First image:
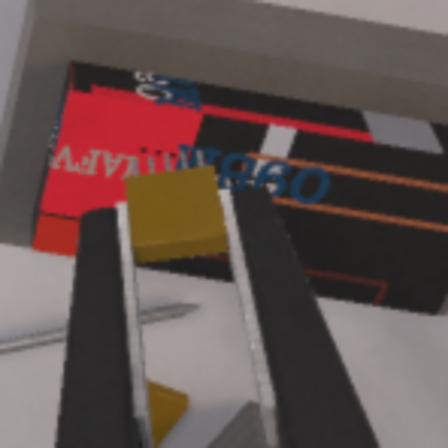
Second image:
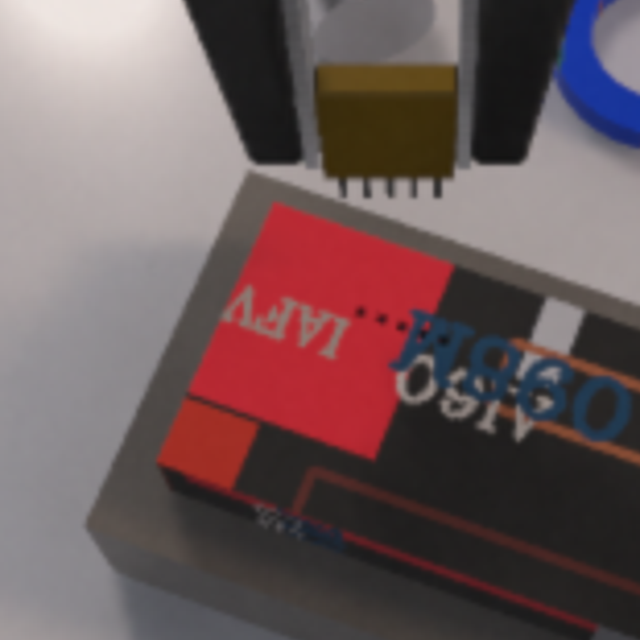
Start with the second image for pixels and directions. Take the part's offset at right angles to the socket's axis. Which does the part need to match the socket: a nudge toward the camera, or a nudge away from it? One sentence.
It needs a nudge toward the camera.

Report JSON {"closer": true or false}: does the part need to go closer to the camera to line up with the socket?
{"closer": true}

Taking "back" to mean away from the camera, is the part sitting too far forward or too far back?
too far back

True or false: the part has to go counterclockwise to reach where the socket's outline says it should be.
False.

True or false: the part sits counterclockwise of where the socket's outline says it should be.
True.

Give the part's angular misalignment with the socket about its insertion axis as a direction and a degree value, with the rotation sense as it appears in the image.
anticlockwise 21 deg
